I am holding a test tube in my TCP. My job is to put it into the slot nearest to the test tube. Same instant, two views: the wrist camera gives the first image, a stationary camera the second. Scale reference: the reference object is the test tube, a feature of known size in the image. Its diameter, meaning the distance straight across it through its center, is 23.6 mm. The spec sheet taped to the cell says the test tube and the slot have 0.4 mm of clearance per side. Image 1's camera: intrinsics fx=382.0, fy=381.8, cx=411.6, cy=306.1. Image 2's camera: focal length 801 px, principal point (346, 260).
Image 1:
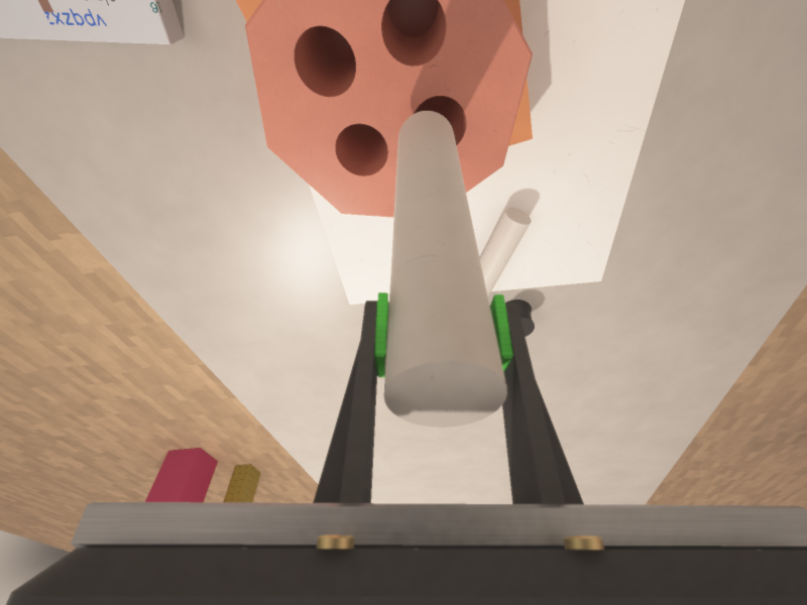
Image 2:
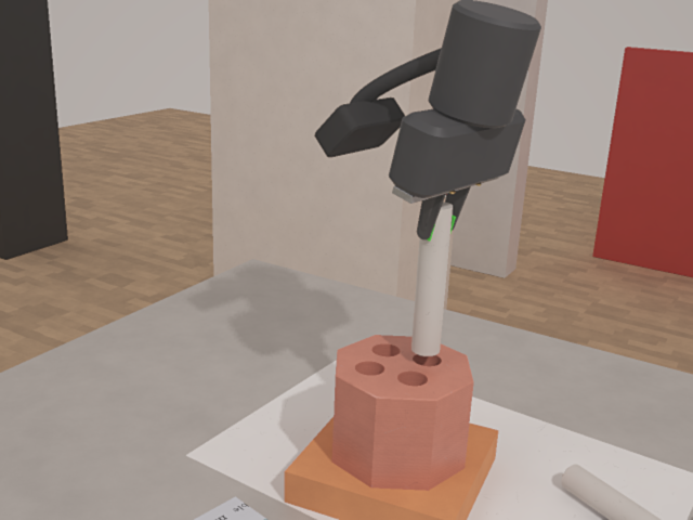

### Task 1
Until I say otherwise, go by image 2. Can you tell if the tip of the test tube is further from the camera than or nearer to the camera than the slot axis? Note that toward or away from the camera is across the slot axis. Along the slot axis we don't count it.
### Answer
Nearer
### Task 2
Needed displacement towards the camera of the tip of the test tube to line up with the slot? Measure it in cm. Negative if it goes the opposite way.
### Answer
-0.58
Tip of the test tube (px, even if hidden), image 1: (426, 139)
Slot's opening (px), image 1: (438, 125)
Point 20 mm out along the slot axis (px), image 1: (441, 144)
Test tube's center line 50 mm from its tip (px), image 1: (430, 199)
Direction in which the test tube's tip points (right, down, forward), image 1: [0.00, -0.71, 0.71]
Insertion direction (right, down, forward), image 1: [0.00, -0.71, 0.71]
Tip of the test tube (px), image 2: (425, 350)
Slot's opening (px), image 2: (427, 359)
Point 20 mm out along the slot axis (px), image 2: (428, 338)
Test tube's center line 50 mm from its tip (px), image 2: (430, 294)
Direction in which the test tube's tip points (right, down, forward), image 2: [-0.04, 0.94, 0.35]
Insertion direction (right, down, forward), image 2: [-0.04, 0.94, 0.35]
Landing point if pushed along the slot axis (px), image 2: (424, 362)
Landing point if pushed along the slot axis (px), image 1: (425, 129)
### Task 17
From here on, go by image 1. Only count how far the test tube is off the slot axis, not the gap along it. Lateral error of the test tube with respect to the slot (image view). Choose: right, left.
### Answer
Left
